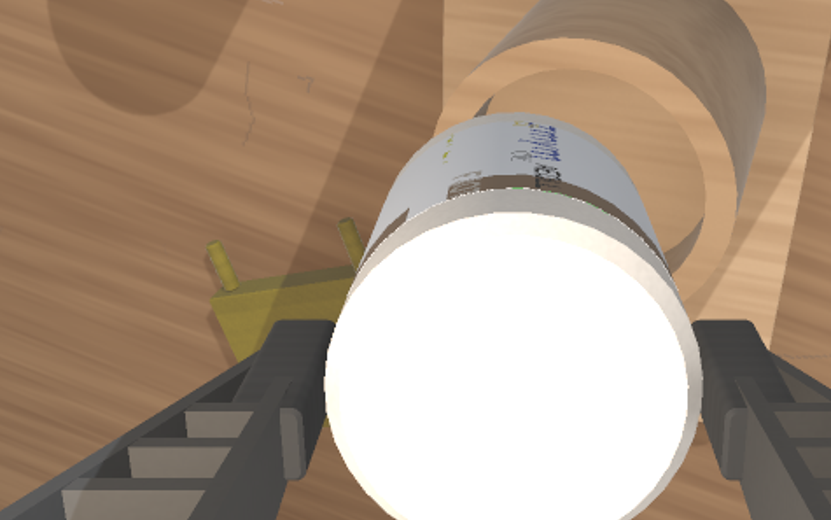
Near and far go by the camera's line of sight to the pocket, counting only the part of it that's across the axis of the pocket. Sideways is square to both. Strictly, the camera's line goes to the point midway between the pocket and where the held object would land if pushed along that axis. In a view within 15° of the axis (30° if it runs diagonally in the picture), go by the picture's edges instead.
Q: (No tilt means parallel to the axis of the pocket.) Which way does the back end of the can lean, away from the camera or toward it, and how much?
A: Toward the camera, 17 degrees.

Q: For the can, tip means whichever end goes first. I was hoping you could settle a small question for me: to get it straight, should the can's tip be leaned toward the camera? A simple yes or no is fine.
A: Yes

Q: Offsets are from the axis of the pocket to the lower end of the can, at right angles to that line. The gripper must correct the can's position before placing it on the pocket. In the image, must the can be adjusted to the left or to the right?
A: To the right

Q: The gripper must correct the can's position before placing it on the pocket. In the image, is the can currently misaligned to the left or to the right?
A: To the left

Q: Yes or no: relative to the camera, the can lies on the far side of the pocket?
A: Yes

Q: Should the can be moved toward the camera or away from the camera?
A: toward the camera

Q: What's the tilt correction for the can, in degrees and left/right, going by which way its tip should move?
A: 10° right

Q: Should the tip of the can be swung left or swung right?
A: It should be swung right.
